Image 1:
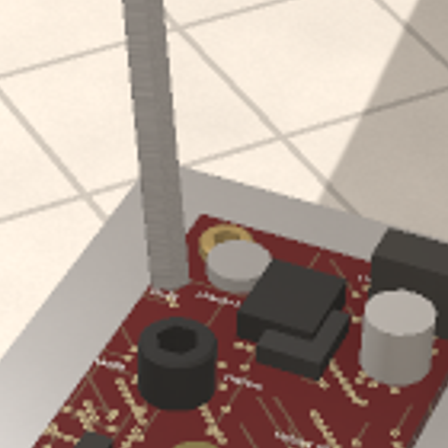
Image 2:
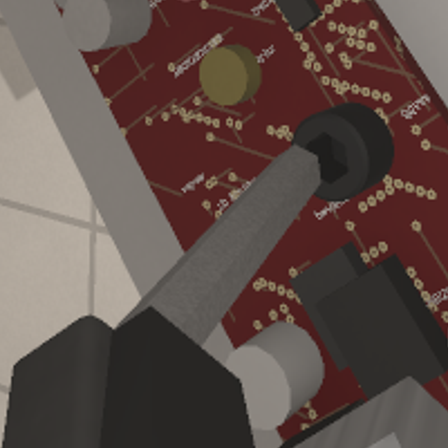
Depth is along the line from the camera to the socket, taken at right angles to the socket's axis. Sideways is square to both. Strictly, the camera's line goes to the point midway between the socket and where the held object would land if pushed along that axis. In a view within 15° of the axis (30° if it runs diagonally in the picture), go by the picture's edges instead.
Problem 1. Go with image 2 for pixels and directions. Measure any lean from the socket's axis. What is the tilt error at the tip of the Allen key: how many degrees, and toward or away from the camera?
13° away from the camera
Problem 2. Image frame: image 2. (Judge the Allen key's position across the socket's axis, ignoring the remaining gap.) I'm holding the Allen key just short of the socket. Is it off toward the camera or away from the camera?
It's off toward the camera.
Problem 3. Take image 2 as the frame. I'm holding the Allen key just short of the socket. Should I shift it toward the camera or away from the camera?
I should shift it away from the camera.
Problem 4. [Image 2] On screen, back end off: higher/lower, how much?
Lower, 8°
